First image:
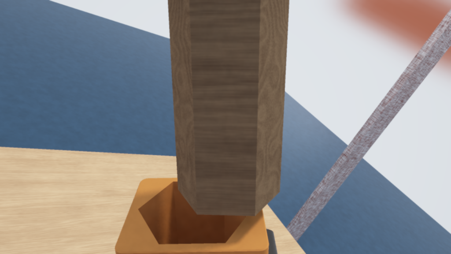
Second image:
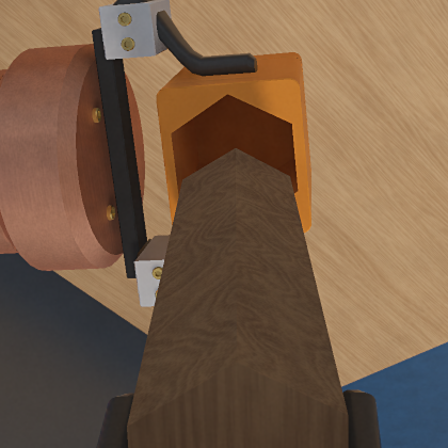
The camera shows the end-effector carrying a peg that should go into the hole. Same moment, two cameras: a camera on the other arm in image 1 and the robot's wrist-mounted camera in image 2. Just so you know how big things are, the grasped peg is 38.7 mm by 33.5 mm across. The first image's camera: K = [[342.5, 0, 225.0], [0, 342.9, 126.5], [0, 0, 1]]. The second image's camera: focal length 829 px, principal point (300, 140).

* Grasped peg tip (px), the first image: (228, 190)
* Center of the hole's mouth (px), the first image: (195, 208)
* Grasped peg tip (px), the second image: (237, 207)
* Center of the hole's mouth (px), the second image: (234, 162)
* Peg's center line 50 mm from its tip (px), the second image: (238, 266)
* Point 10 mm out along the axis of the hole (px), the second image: (232, 170)
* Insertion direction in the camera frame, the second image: [0.01, -0.23, 0.97]
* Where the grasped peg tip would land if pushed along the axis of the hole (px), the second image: (239, 200)
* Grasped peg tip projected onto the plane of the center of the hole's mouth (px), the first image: (228, 207)

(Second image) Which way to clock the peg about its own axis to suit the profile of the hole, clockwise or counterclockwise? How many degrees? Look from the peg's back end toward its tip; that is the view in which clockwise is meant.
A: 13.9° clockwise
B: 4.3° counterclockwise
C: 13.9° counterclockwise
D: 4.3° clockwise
B

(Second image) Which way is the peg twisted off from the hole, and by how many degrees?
Clockwise, 4.3°

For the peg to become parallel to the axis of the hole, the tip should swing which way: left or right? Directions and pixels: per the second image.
Right

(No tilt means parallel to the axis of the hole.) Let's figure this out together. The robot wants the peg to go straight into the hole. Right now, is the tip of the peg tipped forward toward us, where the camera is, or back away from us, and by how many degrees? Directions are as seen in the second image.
Back away from us, 1.8 degrees.

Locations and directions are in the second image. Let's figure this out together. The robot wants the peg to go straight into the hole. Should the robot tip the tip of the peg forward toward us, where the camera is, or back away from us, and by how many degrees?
Forward toward us, 1.8 degrees.

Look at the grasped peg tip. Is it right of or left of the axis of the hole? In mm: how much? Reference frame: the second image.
Right, 5 mm

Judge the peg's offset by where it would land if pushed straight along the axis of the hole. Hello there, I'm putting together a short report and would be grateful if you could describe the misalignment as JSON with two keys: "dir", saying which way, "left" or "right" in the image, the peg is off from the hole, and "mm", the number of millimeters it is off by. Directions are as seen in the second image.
{"dir": "right", "mm": 5}

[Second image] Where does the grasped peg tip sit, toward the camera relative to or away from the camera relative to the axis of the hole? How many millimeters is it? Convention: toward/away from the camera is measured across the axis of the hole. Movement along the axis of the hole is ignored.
Away, 12 mm

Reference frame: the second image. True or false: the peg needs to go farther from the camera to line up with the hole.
False

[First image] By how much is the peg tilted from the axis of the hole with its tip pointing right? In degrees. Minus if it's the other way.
-0.4

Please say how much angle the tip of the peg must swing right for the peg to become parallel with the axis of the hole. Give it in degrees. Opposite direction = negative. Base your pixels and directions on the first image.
0.4
